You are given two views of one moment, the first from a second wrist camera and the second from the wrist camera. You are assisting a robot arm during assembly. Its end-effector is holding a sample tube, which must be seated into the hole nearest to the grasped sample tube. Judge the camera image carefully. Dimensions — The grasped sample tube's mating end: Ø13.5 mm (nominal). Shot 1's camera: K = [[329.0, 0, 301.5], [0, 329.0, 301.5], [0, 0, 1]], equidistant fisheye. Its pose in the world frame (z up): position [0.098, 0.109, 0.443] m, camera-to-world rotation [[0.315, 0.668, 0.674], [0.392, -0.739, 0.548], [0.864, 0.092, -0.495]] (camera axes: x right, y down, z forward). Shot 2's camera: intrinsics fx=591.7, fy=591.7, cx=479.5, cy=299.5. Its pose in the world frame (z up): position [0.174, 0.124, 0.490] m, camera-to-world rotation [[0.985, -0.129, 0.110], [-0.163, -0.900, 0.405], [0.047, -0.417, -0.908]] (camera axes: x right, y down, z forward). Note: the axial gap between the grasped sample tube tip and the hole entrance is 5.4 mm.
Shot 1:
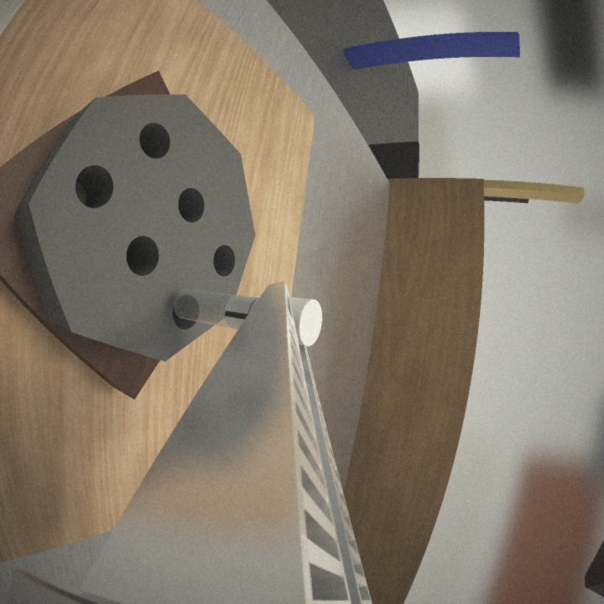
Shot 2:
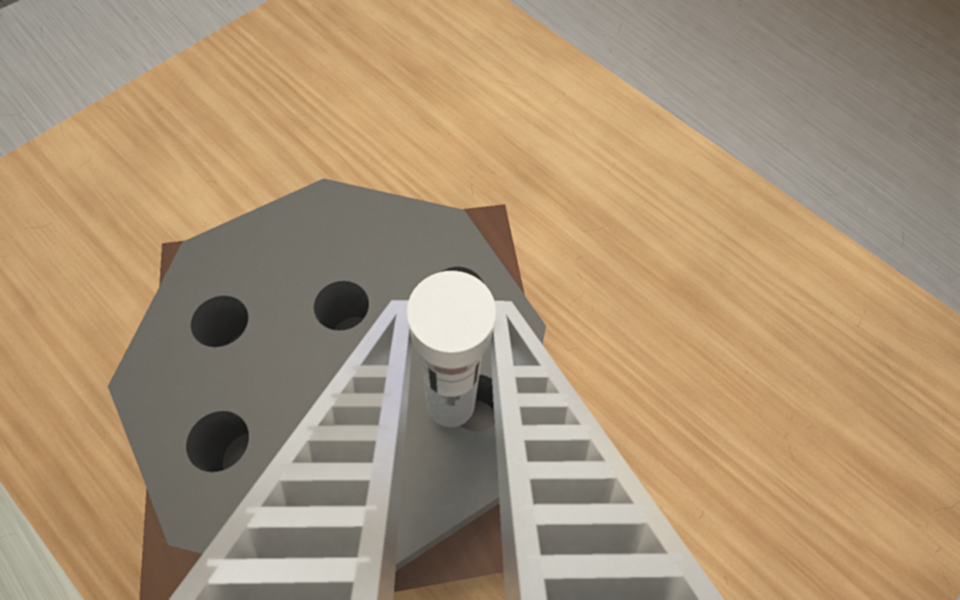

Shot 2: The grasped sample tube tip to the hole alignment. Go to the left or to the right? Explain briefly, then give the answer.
Tip at (450, 404), hole at (476, 401)
Gap along the axis ≈ 5.4 mm
Pushed straight in, it lands at (450, 409)
Its miss has a component of 25.6 px to the left
Scale that way ≈ 3.37 px/mm
Offset = 25.6 / 3.37 = 7.6 mm
Final answer: Right

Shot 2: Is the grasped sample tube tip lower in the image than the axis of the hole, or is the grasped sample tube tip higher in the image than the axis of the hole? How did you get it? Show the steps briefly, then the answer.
Tip at (450, 404), hole at (476, 401)
Gap along the axis ≈ 5.4 mm
Pushed straight in, it lands at (450, 409)
Its miss has a component of 7.7 px toward the bottom of the picture
Scale that way ≈ 3.32 px/mm
Offset = 7.7 / 3.32 = 2.3 mm
Final answer: Lower

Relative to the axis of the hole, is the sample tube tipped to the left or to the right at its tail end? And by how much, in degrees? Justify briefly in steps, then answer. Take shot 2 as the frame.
Tip at (450, 404)
50 mm back along its center line: (451, 343)
If it were straight, that would be at (451, 343)
The difference has a component of 0.0 px to the left
At about 4.76 px/mm, that's 0.0 / 4.76 = 0.0 mm
Its tail end leans asin(0.0 / 50) = 0° that way
Final answer: 0°

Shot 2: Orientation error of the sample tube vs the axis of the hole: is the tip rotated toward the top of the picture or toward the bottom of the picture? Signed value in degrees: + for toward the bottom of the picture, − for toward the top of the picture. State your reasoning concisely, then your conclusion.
Tip at (450, 404)
50 mm back along its center line: (451, 343)
If it were straight, that would be at (451, 343)
The difference has a component of 0.0 px toward the bottom of the picture
At about 4.47 px/mm, that's 0.0 / 4.47 = 0.0 mm
Its tail end leans asin(0.0 / 50) = 0° that way
Final answer: 0
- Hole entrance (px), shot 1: (186, 312)
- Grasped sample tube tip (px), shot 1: (183, 304)
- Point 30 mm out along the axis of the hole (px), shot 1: (230, 319)
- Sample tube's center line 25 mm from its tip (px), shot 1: (221, 309)
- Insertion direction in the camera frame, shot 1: [-0.86, -0.09, 0.49]
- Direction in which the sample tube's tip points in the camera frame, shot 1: [-0.86, -0.09, 0.49]
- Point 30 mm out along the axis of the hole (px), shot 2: (481, 370)
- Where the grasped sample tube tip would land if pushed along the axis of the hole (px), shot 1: (176, 303)
